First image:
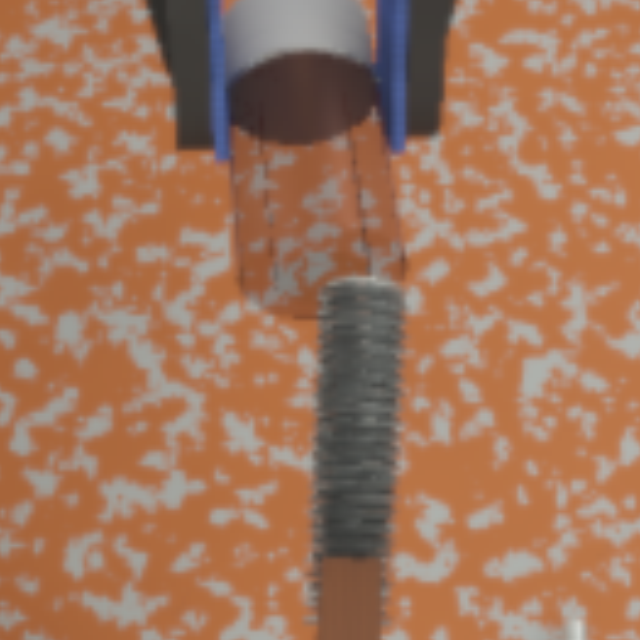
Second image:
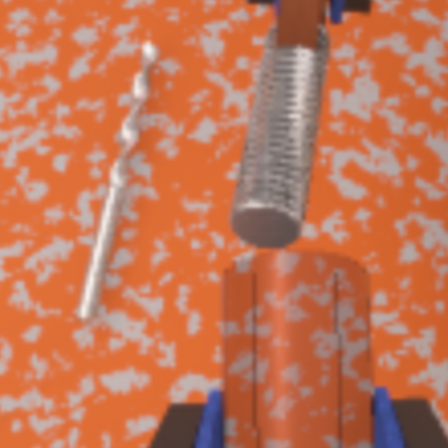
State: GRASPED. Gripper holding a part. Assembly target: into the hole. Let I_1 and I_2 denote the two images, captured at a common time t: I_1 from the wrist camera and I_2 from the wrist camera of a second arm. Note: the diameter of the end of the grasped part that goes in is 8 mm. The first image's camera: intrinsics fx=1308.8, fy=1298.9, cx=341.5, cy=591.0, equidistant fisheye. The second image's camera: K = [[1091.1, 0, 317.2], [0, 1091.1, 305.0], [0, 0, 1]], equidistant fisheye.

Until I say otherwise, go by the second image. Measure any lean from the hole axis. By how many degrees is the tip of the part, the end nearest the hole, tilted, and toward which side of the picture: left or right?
8.0° to the left

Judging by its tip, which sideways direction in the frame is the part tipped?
Left

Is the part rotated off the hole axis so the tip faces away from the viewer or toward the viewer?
toward

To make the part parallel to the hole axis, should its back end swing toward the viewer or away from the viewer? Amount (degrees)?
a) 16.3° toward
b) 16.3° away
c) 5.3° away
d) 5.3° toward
a

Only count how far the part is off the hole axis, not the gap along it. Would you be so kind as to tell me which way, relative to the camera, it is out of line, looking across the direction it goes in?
Toward the camera
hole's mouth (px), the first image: (323, 278)
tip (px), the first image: (364, 289)
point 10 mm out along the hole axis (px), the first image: (334, 373)
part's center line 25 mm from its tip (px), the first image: (349, 573)
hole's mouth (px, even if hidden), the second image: (295, 273)
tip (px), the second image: (265, 228)
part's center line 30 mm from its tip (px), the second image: (299, 35)
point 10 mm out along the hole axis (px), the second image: (293, 186)
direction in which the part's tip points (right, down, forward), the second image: [-0.11, 0.82, -0.56]
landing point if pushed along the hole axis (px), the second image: (265, 262)
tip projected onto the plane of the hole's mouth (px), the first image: (359, 253)
